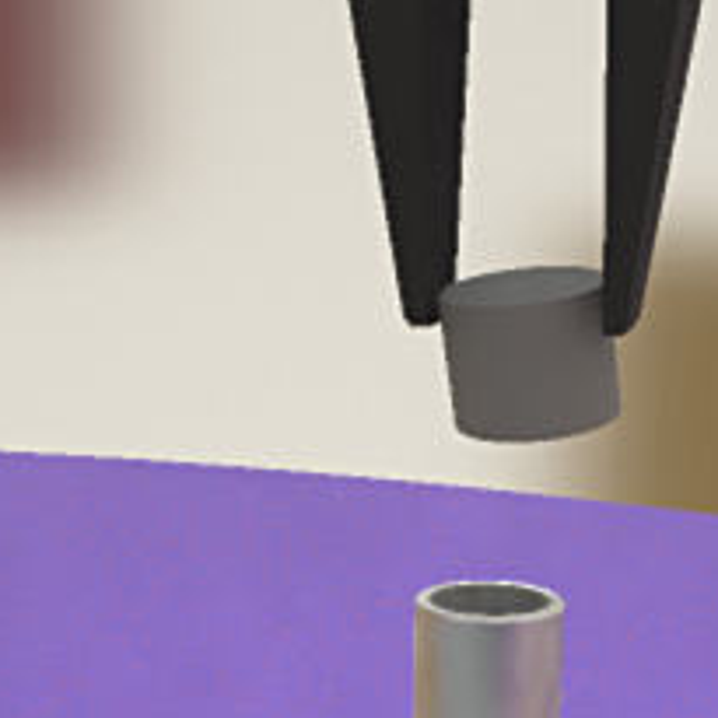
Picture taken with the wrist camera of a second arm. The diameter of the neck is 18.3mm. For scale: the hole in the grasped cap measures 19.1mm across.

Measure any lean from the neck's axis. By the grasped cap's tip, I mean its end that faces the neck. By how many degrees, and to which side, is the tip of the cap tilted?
8.0° to the right
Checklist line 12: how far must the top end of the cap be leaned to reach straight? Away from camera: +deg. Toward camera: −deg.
8.6°
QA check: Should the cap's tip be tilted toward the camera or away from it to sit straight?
The tip should be tilted 8.6° toward the camera.
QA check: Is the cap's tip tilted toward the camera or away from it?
The tip is tilted 8.6° away from the camera.
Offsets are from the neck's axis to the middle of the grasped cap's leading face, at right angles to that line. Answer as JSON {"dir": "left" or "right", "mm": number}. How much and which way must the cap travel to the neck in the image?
{"dir": "left", "mm": 5.5}
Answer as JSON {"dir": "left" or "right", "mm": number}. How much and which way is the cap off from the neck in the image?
{"dir": "right", "mm": 5.5}
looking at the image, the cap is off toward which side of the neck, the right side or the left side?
the right side
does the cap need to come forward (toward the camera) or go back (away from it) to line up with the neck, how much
forward, 28.5 mm
